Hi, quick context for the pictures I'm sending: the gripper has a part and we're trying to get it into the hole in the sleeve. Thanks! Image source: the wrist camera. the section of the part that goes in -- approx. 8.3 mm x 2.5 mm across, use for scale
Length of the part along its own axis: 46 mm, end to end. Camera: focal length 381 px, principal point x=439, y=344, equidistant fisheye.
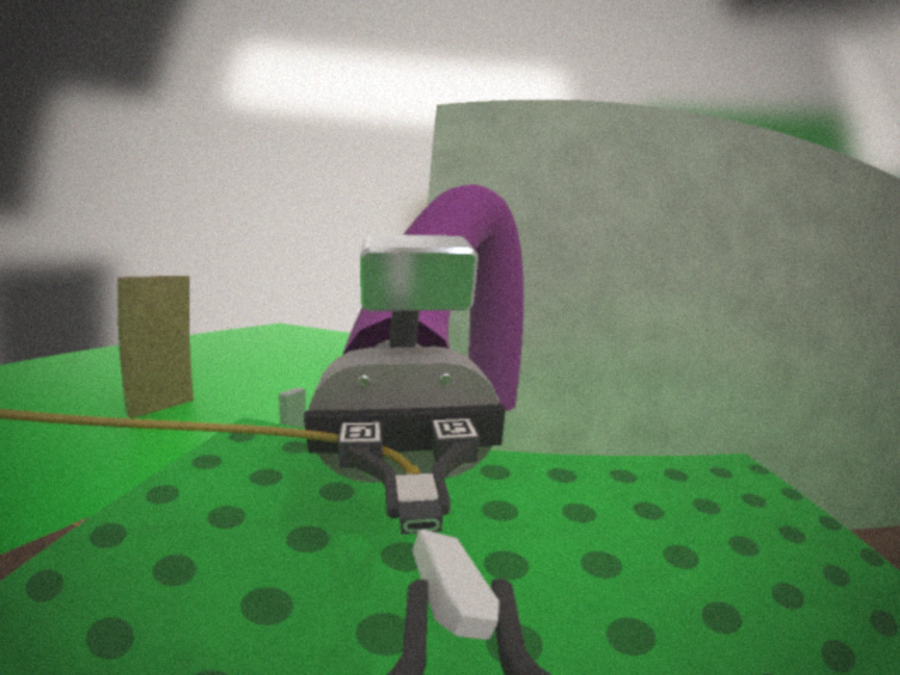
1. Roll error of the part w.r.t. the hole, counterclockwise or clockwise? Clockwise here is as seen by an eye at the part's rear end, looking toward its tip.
clockwise

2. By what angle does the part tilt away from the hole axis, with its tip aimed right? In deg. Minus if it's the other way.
-5

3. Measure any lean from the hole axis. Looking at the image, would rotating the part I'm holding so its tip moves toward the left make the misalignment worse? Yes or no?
Yes

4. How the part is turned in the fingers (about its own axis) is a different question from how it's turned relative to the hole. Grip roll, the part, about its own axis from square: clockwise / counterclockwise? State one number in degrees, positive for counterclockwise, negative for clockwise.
-19

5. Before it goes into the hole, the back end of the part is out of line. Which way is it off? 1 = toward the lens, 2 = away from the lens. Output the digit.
1

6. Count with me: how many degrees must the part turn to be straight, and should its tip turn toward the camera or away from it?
21 degrees, toward the camera.

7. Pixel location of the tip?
x=430, y=535

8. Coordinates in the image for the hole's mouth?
x=421, y=525

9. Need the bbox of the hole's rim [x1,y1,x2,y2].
[406, 521, 436, 529]

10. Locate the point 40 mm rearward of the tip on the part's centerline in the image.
x=466, y=609

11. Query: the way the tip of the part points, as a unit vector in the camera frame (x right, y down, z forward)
[-0.18, 0.12, 0.98]

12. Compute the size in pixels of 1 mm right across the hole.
3.5

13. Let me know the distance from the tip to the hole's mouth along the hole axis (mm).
5.5 mm

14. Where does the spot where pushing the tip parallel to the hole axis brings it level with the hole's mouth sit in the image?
x=428, y=523

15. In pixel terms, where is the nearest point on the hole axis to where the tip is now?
x=423, y=538

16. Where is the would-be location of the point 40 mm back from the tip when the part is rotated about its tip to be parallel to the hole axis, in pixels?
x=457, y=658

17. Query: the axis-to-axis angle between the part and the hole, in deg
22°
